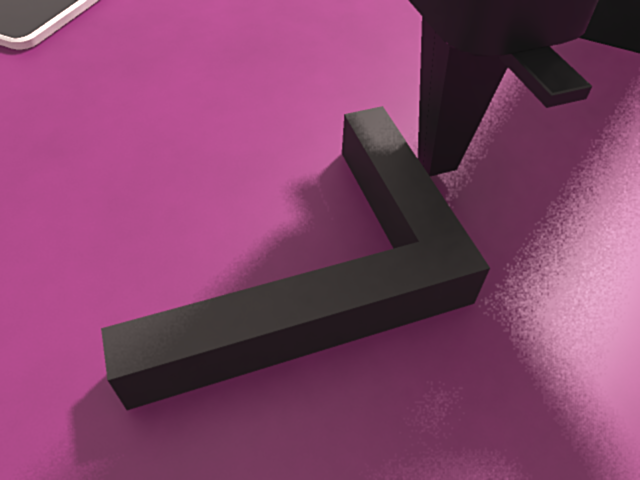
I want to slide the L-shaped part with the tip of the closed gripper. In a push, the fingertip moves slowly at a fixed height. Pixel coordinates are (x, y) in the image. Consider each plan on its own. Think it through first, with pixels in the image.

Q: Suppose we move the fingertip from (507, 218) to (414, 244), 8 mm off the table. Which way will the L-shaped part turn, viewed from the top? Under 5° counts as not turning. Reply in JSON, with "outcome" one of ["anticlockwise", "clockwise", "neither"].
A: Center of mass: (342, 261)
Looking along the push, its line passes 2 mm right of the center of mass.
That leaves almost no lever to turn it.
Answer: {"outcome": "neither"}

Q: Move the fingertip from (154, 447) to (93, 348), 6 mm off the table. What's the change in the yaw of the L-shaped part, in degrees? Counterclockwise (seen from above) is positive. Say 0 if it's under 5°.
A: Center of mass: (342, 261)
Looking along the push, its line passes 100 mm left of the center of mass.
Pushing on the left turns it clockwise.
Answer: -15

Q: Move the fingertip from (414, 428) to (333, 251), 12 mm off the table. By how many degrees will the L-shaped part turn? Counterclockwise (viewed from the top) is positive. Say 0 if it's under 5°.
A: Center of mass: (342, 261)
Looking along the push, its line passes 1 mm left of the center of mass.
That leaves almost no lever to turn it.
Answer: 0

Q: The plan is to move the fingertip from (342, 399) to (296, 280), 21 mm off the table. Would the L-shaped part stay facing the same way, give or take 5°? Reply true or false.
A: Center of mass: (342, 261)
Looking along the push, its line passes 23 mm left of the center of mass.
Pushing on the left turns it clockwise.
Answer: false

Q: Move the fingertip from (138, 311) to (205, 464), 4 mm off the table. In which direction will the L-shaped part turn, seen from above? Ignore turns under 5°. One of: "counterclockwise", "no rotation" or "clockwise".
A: Center of mass: (342, 261)
Looking along the push, its line passes 83 mm right of the center of mass.
Pushing on the right turns it counterclockwise.
Answer: counterclockwise
